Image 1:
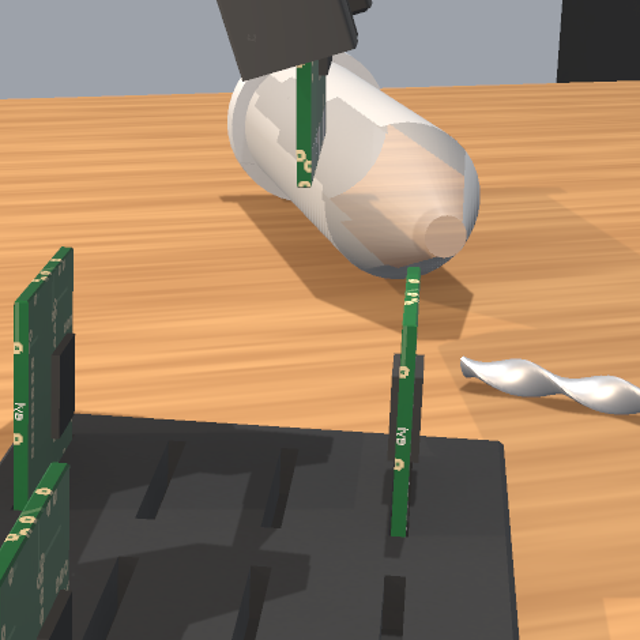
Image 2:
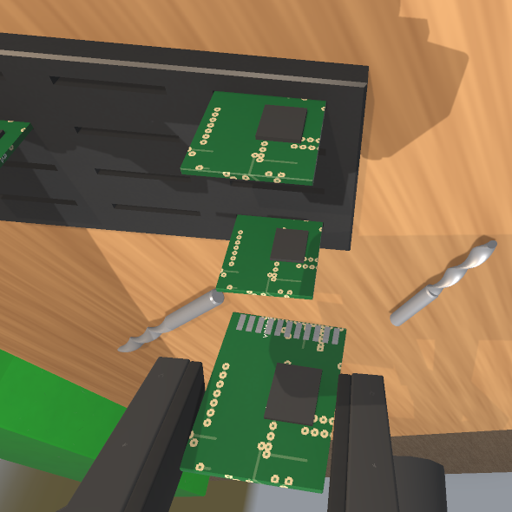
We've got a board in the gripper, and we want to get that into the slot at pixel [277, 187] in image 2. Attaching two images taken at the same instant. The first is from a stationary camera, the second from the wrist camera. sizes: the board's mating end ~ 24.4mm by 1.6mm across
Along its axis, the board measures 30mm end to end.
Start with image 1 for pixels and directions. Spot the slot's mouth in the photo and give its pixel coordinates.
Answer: [280, 485]
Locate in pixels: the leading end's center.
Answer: [312, 159]
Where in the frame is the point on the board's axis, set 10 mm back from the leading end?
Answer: [312, 74]
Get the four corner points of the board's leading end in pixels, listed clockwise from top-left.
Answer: [313, 133], [326, 133], [311, 188], [296, 188]
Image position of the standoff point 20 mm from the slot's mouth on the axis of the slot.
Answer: [287, 320]
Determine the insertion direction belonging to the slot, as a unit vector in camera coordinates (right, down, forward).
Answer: [-0.04, 0.97, 0.25]
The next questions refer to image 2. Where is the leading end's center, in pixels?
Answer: [289, 321]
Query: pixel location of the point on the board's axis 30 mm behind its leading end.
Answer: [250, 481]
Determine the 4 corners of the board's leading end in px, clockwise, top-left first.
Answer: [233, 311], [346, 328], [346, 331], [234, 315]
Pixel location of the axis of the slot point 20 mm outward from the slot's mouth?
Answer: [263, 248]
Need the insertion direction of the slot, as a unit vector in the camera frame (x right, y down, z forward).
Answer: [0.06, -0.74, 0.67]
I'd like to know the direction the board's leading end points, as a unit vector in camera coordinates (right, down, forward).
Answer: [0.12, -0.70, 0.70]
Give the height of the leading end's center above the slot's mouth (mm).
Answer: 37.0 mm
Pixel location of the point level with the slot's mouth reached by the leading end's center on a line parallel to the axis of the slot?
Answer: [310, 194]
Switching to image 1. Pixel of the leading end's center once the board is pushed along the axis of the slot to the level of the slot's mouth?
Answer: [299, 459]
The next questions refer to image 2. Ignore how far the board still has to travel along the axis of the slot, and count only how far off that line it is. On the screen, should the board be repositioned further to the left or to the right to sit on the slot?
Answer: It should be repositioned further to the left.
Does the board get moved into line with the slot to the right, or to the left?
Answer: left
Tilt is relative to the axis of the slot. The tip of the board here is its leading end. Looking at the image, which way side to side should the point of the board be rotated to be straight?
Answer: Left
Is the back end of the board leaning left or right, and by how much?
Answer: Left, 4°
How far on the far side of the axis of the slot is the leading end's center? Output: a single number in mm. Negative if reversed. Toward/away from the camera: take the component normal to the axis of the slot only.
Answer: 0.1
